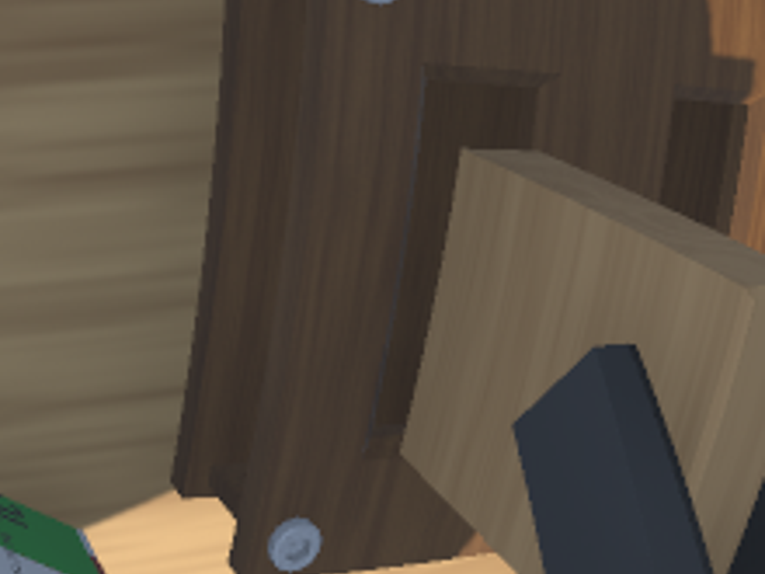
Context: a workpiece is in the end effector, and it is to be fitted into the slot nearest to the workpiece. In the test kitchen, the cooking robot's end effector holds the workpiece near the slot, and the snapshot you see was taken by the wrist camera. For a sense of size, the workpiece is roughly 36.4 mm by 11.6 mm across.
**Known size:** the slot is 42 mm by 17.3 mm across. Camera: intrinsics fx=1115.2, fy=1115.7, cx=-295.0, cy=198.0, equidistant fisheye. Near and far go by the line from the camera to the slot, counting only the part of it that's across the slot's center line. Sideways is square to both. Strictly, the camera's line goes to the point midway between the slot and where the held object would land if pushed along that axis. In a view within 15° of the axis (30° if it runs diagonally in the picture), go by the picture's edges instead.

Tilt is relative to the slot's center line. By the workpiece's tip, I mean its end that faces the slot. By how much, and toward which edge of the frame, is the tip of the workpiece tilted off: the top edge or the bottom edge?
2° toward the top edge
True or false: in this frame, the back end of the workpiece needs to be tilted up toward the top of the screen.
True
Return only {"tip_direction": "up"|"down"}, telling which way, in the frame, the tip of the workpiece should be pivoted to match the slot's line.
{"tip_direction": "down"}
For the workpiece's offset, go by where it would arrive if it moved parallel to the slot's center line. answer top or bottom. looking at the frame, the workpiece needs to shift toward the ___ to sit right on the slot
top
